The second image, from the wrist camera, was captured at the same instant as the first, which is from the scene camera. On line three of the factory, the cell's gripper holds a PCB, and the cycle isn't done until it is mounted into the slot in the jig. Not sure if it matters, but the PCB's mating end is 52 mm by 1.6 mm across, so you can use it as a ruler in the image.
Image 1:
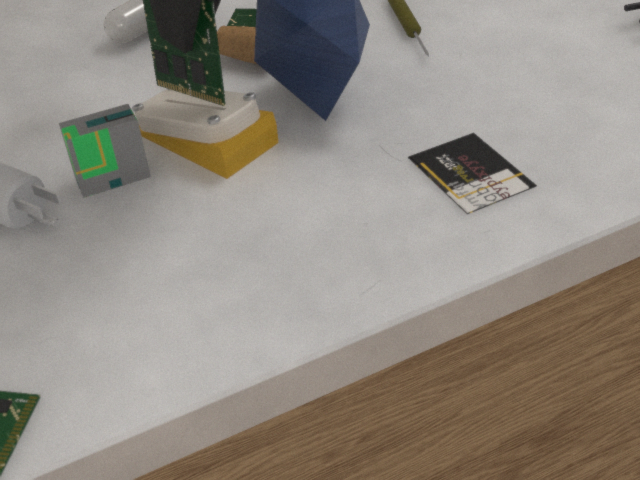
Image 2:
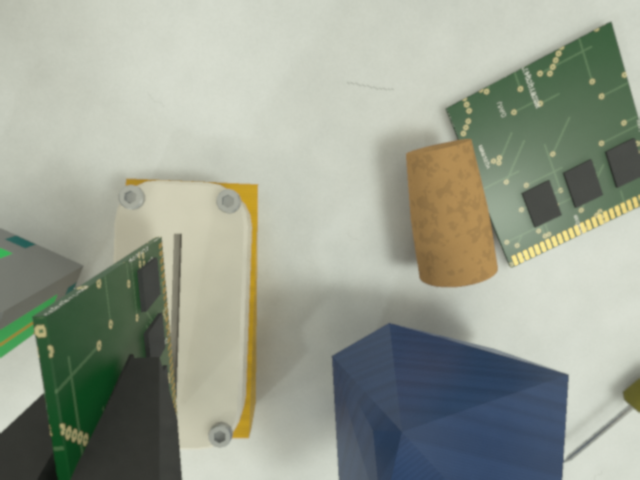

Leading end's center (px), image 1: (190, 95)
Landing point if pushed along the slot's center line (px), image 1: (194, 104)
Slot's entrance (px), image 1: (194, 104)
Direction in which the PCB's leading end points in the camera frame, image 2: [-0.13, -0.19, 0.97]
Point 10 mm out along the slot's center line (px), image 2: (163, 332)

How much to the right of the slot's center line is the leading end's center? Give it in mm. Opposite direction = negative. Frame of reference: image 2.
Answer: -0.3
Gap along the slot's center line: 5.9 mm
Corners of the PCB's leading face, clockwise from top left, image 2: (155, 239), (162, 238), (177, 412), (171, 412)
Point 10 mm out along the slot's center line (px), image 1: (188, 88)
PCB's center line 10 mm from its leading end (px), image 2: (158, 345)
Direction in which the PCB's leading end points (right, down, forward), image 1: [0.05, 0.82, 0.56]

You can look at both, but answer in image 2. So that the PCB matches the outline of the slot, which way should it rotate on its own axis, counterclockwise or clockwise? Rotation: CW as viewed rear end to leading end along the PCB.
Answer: Clockwise

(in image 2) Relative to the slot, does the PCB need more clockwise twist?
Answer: Yes.

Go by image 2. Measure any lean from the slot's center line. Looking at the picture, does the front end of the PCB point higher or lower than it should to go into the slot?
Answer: higher

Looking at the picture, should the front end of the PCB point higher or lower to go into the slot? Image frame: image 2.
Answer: lower
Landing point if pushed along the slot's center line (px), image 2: (173, 325)
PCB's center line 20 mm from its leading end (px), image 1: (185, 61)

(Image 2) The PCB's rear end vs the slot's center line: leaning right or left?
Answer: Right

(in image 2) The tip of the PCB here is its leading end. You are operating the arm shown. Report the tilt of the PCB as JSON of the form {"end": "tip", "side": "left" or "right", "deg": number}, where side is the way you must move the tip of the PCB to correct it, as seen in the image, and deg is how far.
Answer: {"end": "tip", "side": "right", "deg": 5}
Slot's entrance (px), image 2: (174, 324)
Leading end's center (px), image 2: (167, 329)
